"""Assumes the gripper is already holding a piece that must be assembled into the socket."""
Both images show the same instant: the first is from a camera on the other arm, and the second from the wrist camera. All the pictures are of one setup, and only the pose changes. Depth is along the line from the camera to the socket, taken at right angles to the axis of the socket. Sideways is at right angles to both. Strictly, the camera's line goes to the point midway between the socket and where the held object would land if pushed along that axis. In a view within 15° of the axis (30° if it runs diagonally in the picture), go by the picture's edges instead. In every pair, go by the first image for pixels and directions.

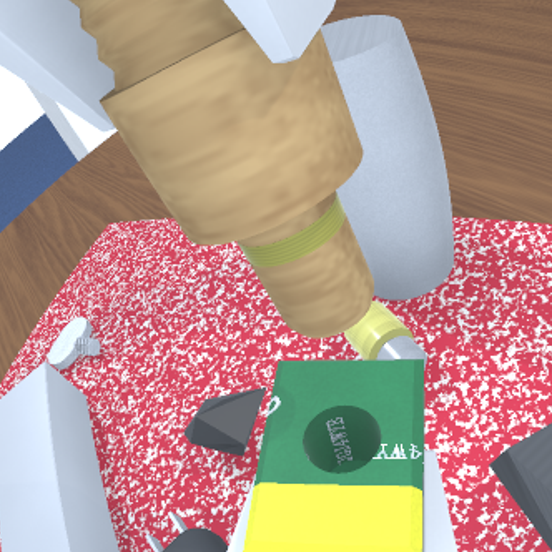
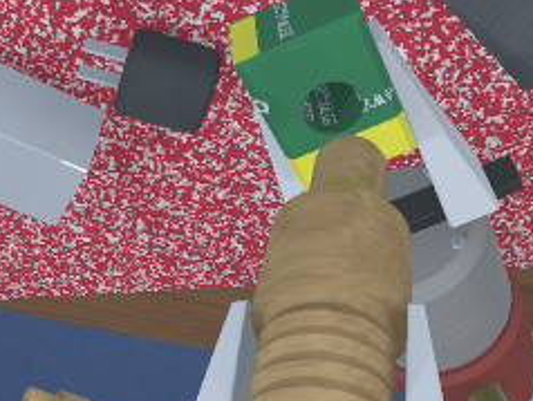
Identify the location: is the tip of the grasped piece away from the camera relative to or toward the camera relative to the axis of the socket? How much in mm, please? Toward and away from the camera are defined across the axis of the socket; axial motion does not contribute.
away, 5.3 mm
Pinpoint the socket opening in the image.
[341, 438]
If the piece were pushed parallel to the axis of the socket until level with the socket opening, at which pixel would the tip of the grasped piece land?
[354, 412]

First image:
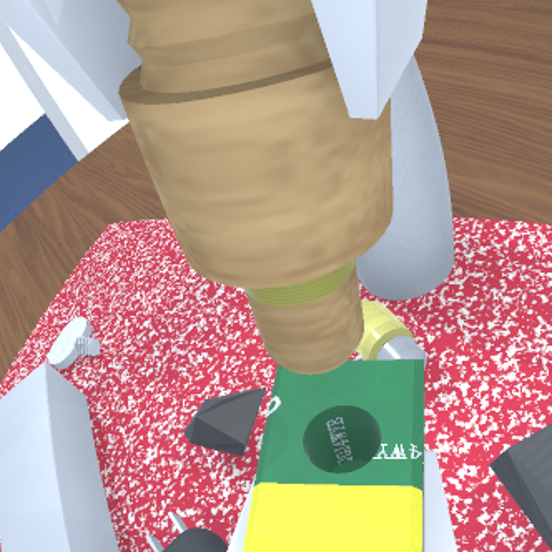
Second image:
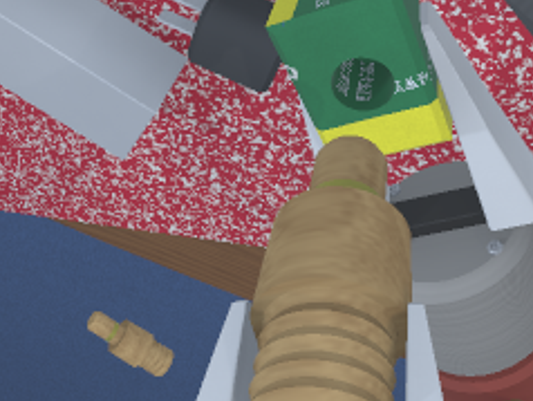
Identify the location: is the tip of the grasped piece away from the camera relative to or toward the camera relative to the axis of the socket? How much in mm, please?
0.0 mm
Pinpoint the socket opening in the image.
[341, 438]
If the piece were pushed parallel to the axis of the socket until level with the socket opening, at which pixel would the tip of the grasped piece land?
[341, 438]

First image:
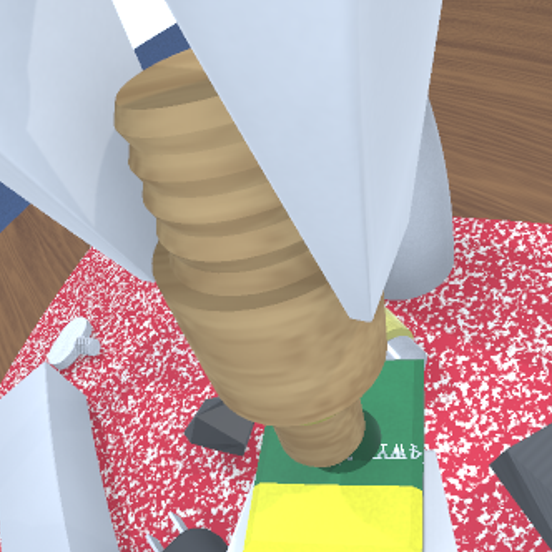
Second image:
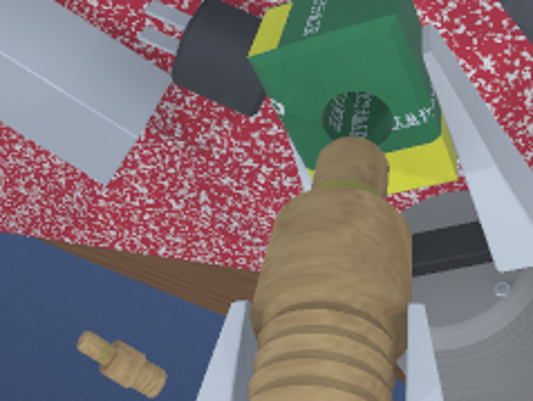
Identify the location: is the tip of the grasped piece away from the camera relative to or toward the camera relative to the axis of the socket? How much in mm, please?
toward, 3.4 mm
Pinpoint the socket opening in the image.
[341, 438]
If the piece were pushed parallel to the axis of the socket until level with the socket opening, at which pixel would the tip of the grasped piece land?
[331, 456]

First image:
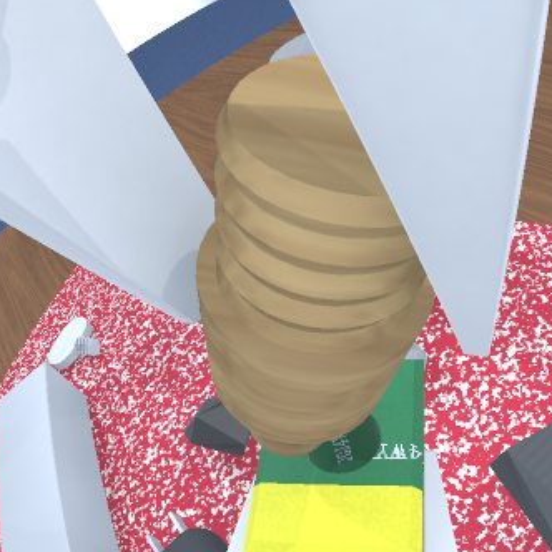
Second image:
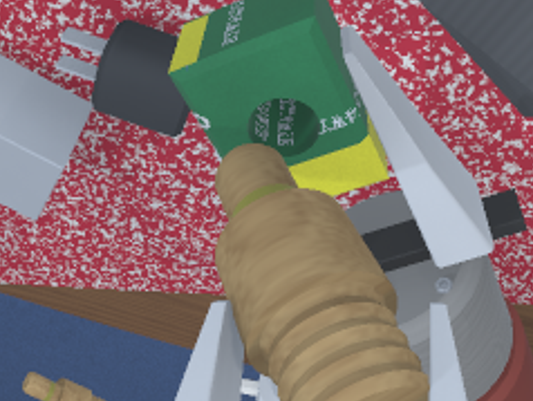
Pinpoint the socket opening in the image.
[341, 438]
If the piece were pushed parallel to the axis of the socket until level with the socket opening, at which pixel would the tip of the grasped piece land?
[297, 443]

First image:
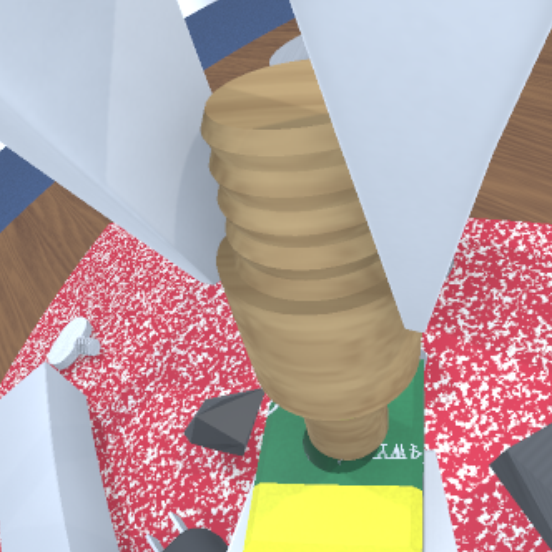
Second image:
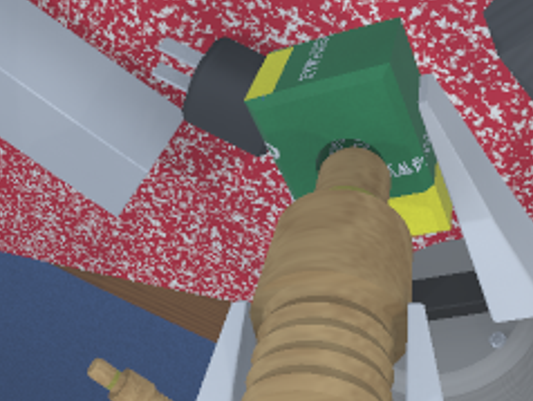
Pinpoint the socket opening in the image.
[341, 438]
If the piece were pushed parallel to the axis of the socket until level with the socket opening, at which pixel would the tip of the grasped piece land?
[350, 437]
